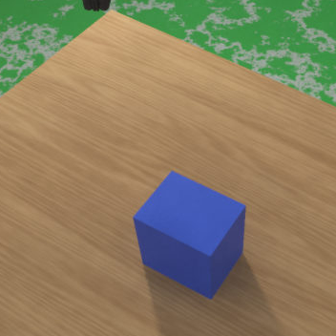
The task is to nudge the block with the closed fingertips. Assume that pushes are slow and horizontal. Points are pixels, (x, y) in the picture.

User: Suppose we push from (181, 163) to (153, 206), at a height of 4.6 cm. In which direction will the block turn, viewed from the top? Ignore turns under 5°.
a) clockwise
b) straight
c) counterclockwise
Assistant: c

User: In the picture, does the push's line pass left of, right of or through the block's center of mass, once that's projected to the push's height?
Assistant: Left of it

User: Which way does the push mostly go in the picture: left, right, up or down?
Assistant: down
